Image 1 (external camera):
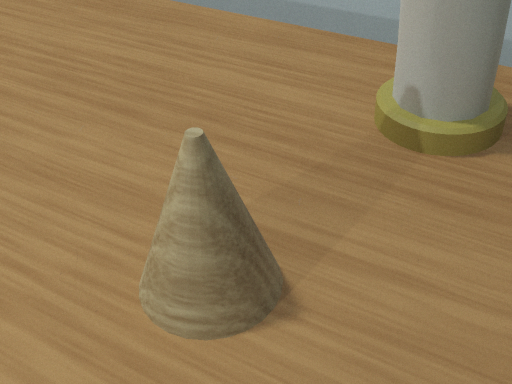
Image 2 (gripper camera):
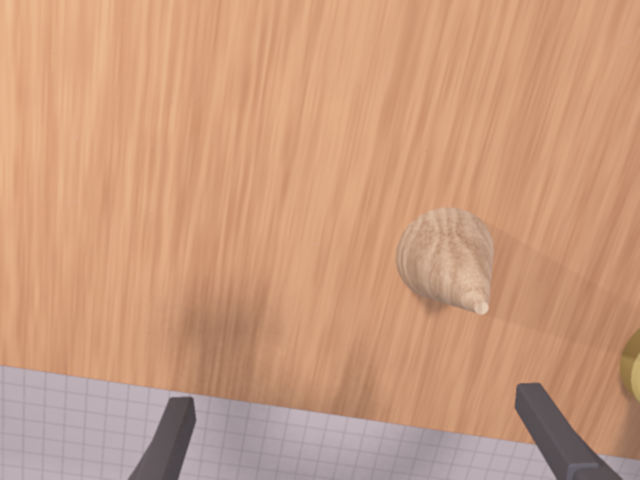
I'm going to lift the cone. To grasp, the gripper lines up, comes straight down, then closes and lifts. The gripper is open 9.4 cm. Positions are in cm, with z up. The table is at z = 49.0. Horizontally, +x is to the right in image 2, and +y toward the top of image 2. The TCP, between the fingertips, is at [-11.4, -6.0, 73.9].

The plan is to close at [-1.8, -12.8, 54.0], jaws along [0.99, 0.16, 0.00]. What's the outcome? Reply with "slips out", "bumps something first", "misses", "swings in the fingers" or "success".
slips out
